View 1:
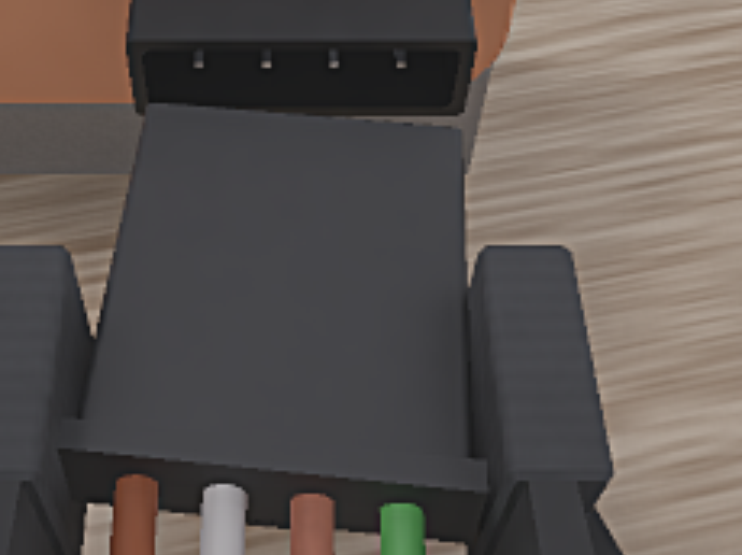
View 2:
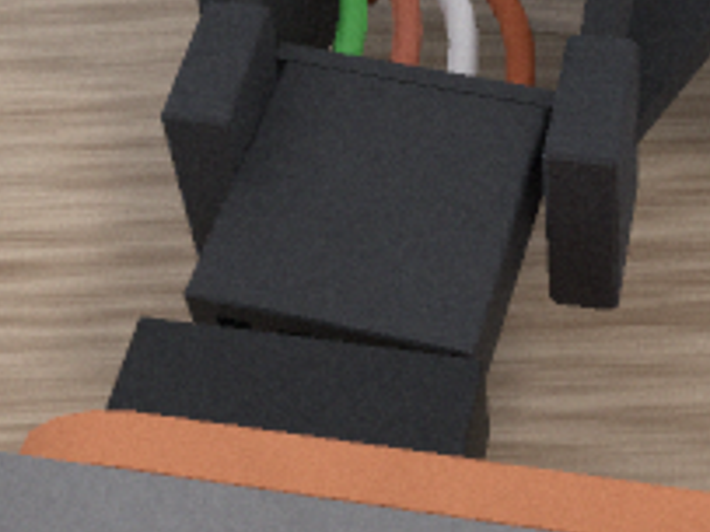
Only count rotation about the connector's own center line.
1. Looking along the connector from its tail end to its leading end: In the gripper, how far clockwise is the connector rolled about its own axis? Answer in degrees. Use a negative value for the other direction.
0.2
